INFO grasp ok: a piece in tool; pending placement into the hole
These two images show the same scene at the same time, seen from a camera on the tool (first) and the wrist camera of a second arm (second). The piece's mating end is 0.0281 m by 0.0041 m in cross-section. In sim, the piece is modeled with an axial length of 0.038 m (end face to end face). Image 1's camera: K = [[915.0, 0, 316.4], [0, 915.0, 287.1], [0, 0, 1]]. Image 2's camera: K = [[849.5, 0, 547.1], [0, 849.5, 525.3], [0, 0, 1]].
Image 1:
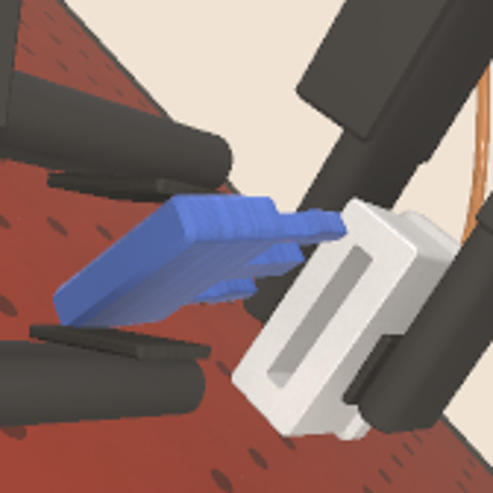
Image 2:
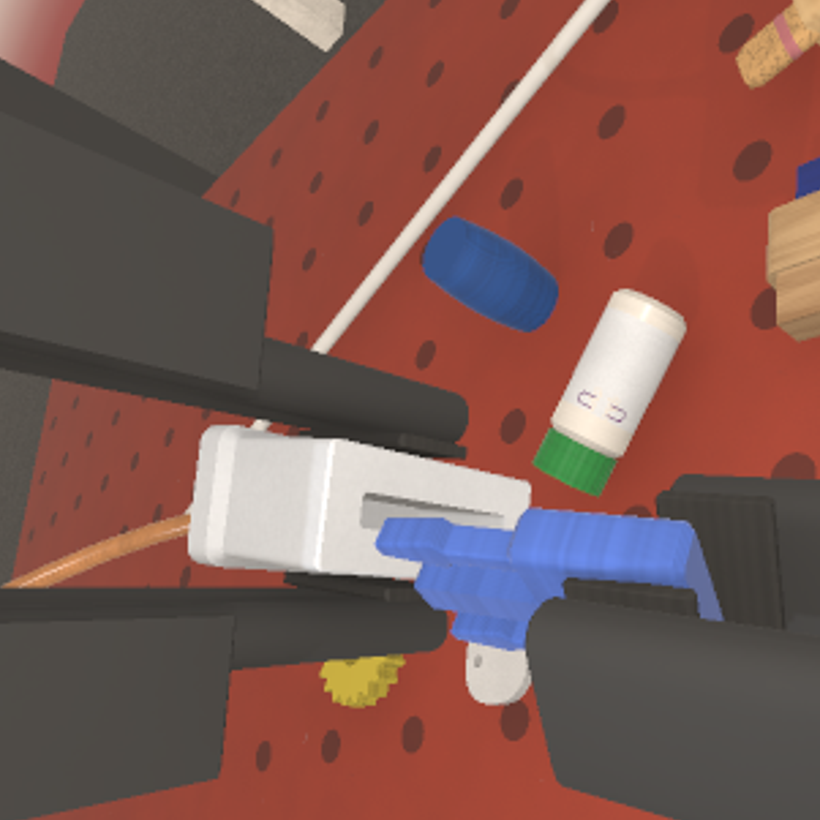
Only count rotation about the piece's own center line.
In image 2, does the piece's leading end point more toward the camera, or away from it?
Away
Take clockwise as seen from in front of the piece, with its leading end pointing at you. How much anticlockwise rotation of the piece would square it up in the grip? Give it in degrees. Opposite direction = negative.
30
